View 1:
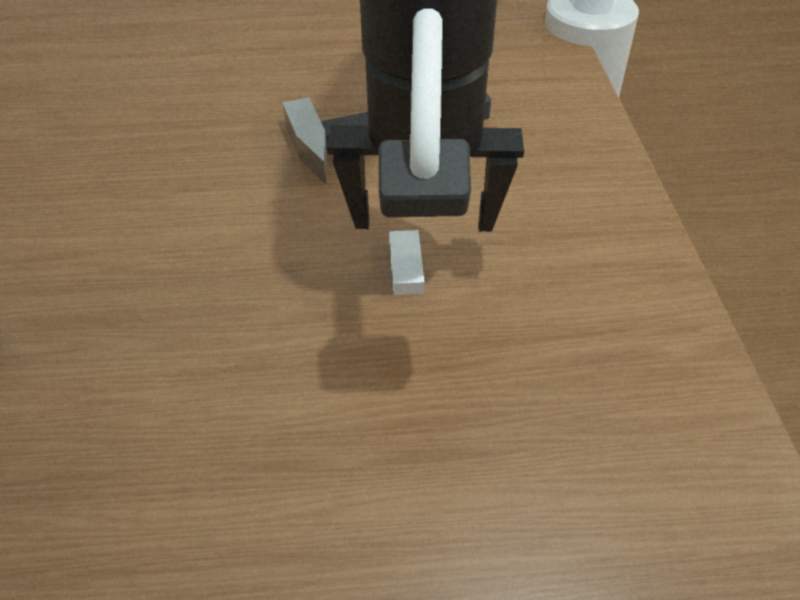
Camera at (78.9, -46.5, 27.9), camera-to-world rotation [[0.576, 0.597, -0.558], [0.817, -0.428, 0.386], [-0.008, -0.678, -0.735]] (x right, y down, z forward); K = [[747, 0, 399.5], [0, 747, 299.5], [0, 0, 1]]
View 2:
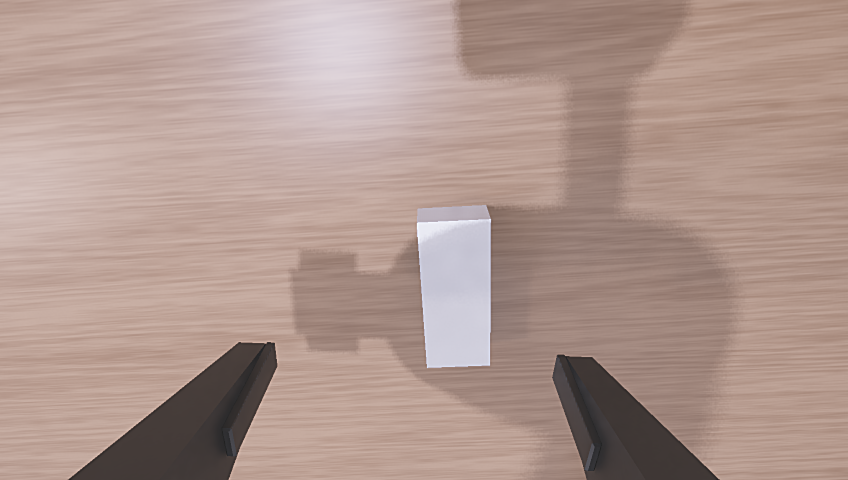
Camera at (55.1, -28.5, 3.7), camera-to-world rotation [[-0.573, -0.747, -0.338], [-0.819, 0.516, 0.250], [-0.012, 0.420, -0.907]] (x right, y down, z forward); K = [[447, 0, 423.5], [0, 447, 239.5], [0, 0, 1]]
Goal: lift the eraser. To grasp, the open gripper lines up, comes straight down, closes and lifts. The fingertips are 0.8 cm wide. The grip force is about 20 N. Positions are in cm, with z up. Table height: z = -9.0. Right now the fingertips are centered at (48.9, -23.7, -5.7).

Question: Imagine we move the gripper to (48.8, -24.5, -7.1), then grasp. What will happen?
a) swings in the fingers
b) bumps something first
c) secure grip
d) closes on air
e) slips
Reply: d

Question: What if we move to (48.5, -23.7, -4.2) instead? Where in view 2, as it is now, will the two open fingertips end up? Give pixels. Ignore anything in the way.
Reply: (271, 406) and (578, 419)

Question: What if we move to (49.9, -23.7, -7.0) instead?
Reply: (267, 301) and (526, 312)

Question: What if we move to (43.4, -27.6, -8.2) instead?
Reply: (497, 360) and (715, 370)
